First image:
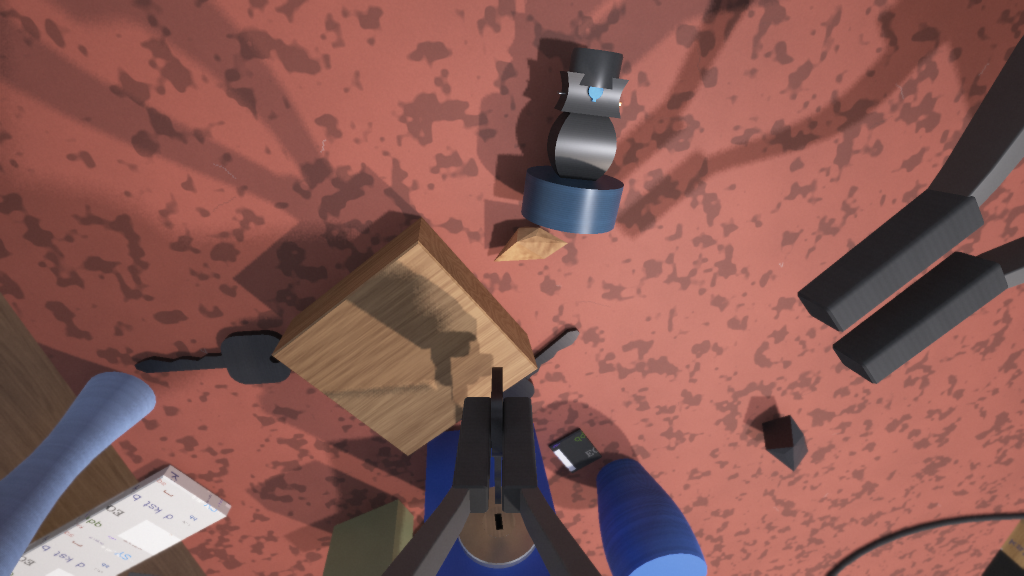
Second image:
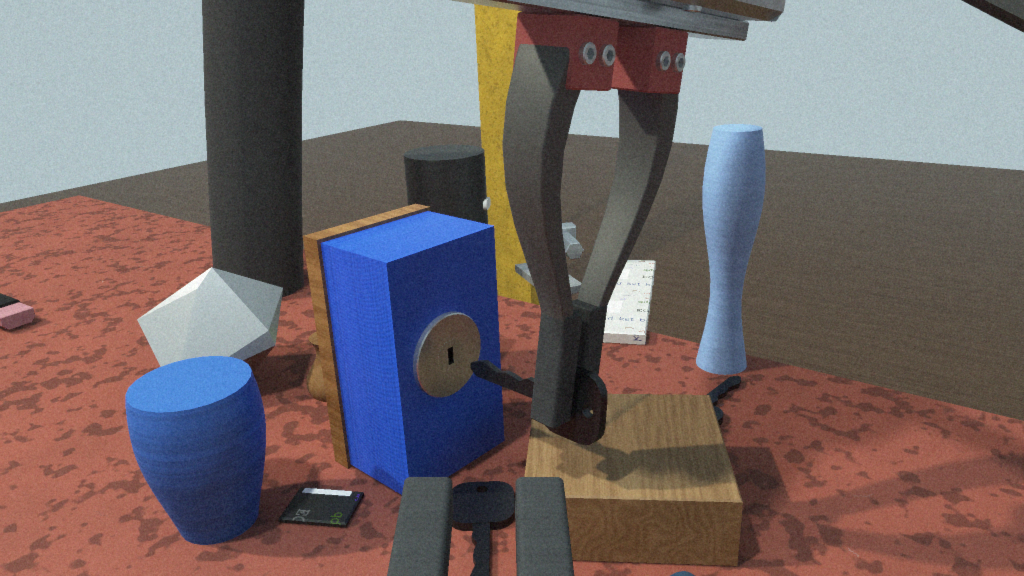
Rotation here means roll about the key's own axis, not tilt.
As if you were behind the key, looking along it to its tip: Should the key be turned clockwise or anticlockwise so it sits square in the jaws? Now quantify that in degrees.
1 degree clockwise
